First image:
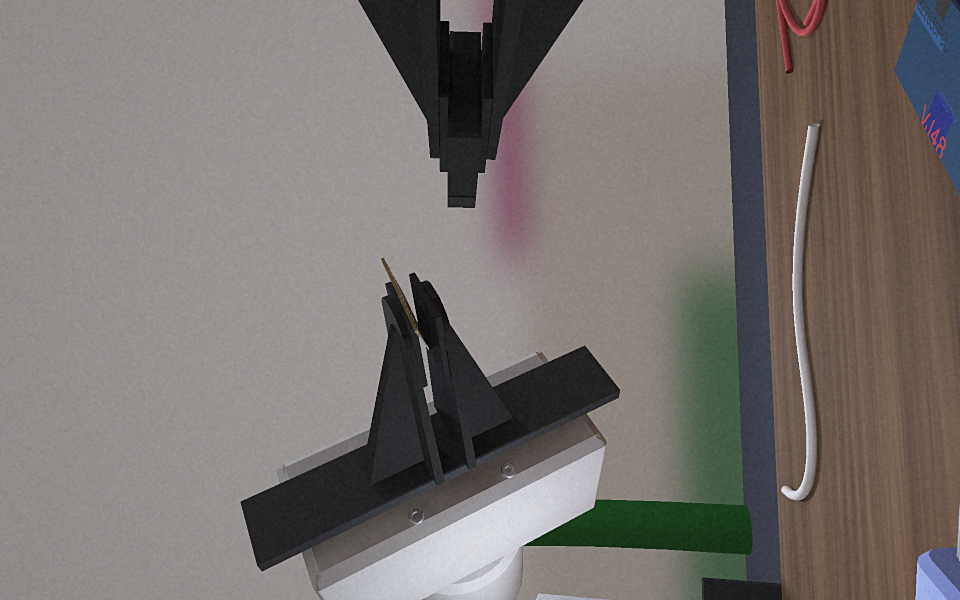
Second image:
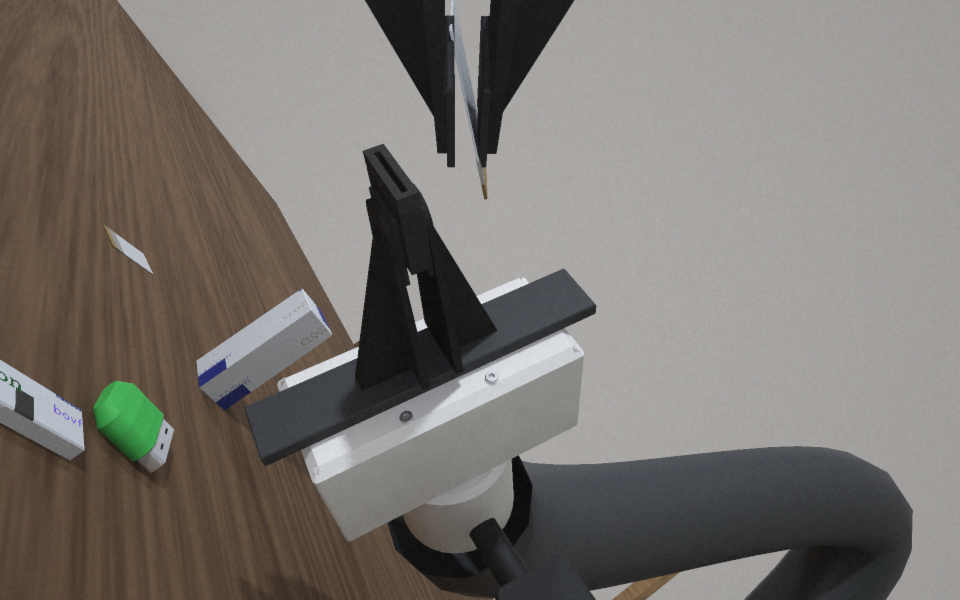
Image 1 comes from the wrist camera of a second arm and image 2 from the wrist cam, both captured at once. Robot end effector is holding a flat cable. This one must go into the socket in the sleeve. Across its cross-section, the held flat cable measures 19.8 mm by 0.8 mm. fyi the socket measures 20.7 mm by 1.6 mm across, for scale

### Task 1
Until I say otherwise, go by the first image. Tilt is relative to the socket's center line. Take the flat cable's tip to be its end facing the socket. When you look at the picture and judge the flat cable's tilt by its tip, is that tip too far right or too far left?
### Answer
The tip is too far left.
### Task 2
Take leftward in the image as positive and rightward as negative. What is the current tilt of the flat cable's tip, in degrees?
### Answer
4.0°
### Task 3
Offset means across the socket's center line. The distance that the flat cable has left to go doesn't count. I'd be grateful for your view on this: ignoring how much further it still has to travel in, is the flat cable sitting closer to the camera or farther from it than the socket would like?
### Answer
closer
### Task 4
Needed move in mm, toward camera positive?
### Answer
-28.8 mm
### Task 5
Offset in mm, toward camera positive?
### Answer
28.8 mm
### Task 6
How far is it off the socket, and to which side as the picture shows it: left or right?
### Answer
16.7 mm to the left
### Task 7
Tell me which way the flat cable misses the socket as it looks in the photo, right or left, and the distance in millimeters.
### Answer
Left, 16.7 millimeters
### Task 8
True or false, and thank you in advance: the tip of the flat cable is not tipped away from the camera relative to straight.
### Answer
True
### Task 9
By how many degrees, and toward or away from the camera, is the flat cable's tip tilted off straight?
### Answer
7.7 degrees, toward the camera.
